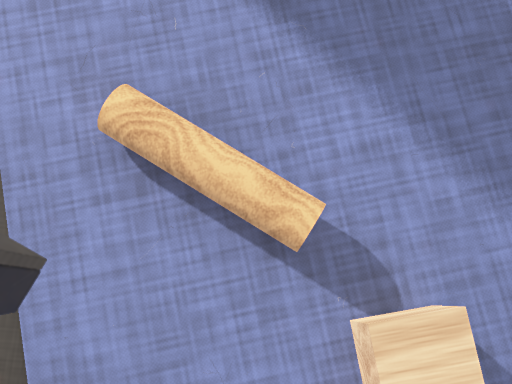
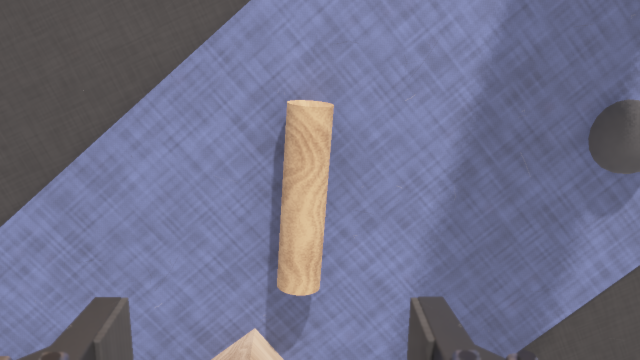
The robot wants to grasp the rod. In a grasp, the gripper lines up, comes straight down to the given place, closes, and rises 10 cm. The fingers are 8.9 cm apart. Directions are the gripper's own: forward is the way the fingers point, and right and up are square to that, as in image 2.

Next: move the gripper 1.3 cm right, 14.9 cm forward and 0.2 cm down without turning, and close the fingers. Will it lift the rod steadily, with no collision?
Yes.

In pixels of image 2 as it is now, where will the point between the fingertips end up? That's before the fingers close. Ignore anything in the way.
(307, 198)

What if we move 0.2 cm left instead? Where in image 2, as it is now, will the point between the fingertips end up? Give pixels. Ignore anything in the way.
(265, 328)

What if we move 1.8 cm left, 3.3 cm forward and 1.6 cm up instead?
(228, 244)
